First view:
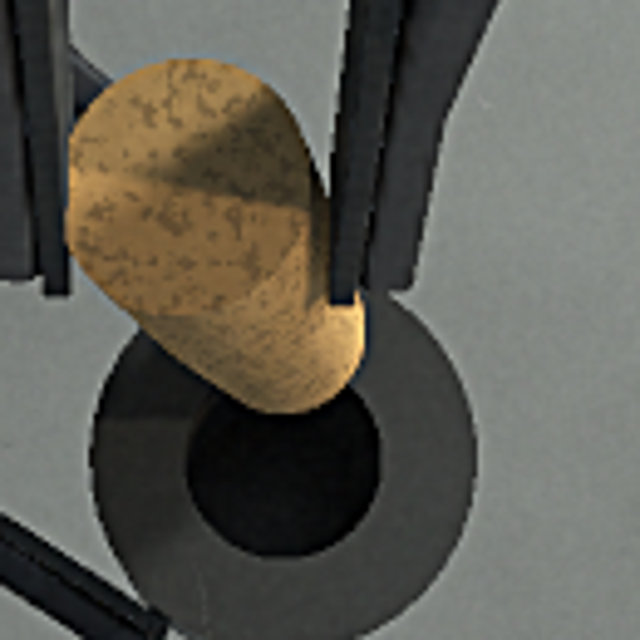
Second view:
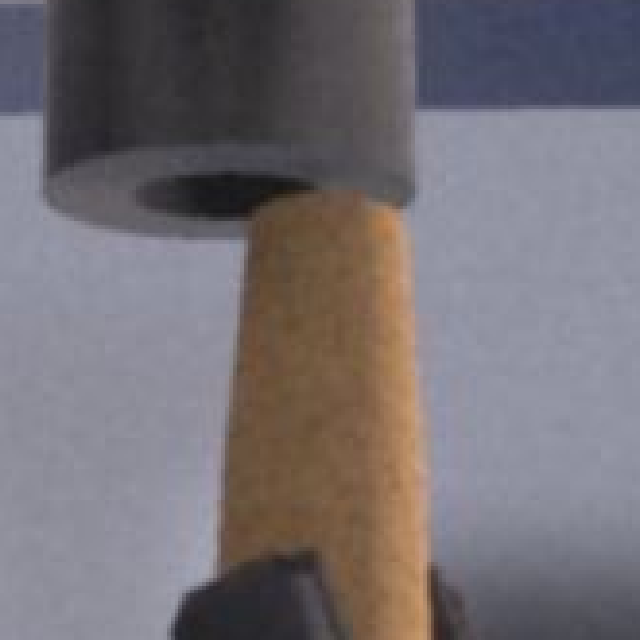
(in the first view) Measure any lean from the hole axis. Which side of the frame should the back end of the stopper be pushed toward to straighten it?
Right
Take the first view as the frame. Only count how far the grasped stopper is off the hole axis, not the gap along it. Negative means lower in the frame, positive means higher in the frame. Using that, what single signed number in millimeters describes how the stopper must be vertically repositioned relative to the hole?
-8 mm
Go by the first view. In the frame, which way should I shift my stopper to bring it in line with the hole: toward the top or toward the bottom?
bottom
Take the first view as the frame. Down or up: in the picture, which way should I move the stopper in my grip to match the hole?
down
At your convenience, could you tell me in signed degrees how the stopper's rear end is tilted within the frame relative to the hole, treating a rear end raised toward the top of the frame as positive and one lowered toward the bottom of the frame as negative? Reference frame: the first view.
+5°
